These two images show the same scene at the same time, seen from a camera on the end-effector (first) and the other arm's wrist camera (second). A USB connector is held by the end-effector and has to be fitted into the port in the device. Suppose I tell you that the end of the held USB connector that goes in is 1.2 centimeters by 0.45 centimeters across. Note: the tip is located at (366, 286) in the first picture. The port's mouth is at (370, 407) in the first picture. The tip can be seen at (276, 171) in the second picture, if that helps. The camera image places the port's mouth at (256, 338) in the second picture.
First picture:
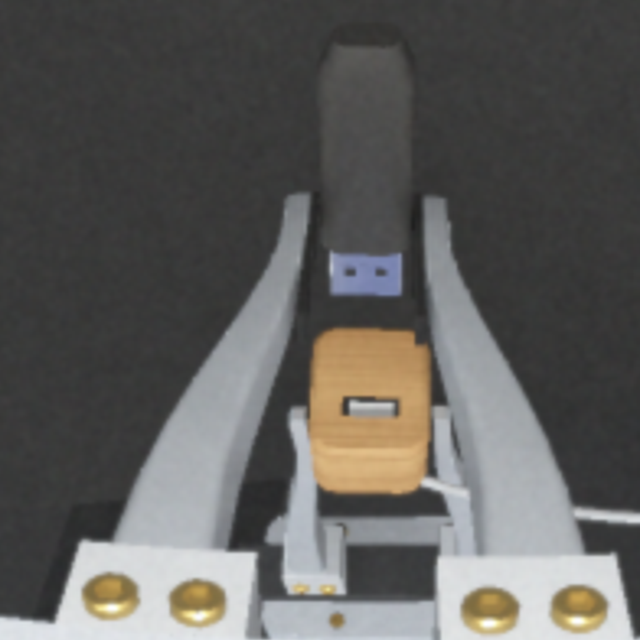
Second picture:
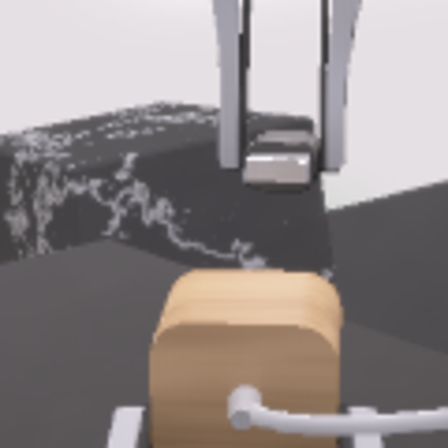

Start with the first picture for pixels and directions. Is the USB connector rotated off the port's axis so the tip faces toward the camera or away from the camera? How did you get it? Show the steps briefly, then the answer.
If it were straight, the USB connector would be seen about 33° from end-on
It's seen about 44° from end-on
Its tail end leans 44 - 33 = 11° away from the camera, so its tip points toward the camera
=> Toward

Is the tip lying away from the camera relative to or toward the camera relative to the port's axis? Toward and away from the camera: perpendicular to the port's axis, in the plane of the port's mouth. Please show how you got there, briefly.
The first picture: tip at (366, 286), port at (370, 407)
The second picture: tip at (276, 171), port at (256, 338)
Let g be the gap along the axis, d the offset away from the first picture's camera, and s the offset to the right in the first picture
s ≈ -0.8 mm
In the first picture it looks 21.0 mm out along the axis: 0.45 g + 0.89 d = 21.0
In the second picture it looks 31.8 mm out along the axis: 0.4 g - 0.91 d + 0.13 s = 31.8
Solving: g = 62.1 mm, d = -7.8 mm
=> Toward

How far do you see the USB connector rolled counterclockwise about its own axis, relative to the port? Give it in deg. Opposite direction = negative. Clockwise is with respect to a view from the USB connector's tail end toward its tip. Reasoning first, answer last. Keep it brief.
Across its tip, its midline runs from (331, 285) to (401, 286)
Matched to the port, that would run from (331, 285) to (401, 286)
So it's rolled about 0°
=> 0
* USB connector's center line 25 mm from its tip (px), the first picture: (366, 177)
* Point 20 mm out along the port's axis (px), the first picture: (370, 363)
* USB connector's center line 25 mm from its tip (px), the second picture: (283, 161)
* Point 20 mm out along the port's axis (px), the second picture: (265, 289)
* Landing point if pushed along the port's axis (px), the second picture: (252, 289)
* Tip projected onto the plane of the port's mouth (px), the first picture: (366, 438)
